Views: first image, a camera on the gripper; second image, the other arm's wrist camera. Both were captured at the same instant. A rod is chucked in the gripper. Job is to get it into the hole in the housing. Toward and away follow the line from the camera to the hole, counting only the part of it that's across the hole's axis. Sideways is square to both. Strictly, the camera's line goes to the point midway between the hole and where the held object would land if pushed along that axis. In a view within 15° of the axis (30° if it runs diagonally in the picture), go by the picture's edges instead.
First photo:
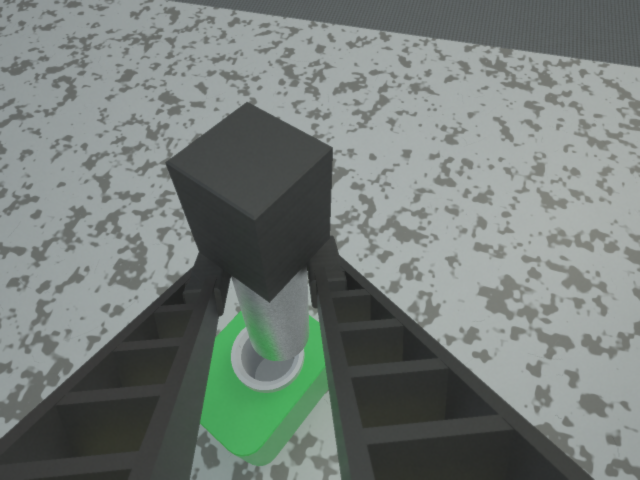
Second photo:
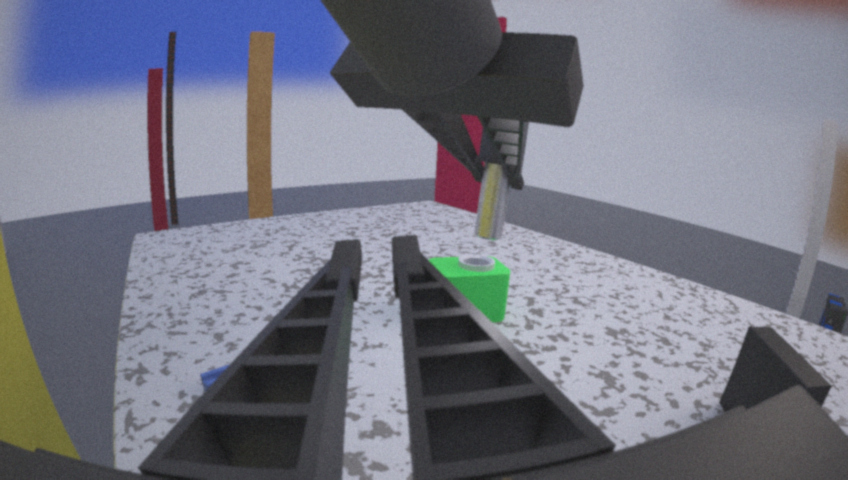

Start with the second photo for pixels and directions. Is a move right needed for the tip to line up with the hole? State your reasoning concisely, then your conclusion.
Tip at (487, 237), hole at (476, 259)
Gap along the axis ≈ 20.4 mm
Pushed straight in, it lands at (485, 261)
Its miss has a component of 8.4 px right
Scale that way ≈ 1.25 px/mm
Offset = 8.4 / 1.25 = 6.7 mm
=> no

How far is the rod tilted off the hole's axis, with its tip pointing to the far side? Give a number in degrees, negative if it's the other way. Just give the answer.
-3

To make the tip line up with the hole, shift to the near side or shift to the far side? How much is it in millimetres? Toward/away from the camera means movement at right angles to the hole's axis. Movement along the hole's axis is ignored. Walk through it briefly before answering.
The second photo: tip at (487, 237), hole at (476, 259)
The first photo: tip at (279, 334), hole at (267, 352)
Let g be the gap along the axis, d the offset away from the second photo's camera, and s the offset to the right in the second photo
s ≈ 6.8 mm
In the second photo it looks 18.3 mm out along the axis: 0.95 g + 0.32 d = 18.3
In the first photo it looks 3.9 mm out along the axis: 0.32 g + 0.95 d + 0.02 s = 3.9
Solving: g = 20.2 mm, d = -2.8 mm
=> far side, 2.8 mm

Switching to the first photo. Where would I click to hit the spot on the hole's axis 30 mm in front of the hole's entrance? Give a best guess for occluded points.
(255, 327)

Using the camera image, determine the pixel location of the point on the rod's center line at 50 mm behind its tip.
(267, 260)

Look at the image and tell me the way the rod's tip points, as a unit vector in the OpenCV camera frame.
[0.00, 0.58, 0.82]

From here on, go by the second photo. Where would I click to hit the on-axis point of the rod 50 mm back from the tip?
(497, 173)

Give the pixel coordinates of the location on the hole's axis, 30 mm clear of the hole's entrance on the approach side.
(479, 223)

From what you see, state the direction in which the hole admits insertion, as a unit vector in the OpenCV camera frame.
[-0.04, 0.96, 0.27]

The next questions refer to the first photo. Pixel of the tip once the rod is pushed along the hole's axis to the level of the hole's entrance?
(285, 351)
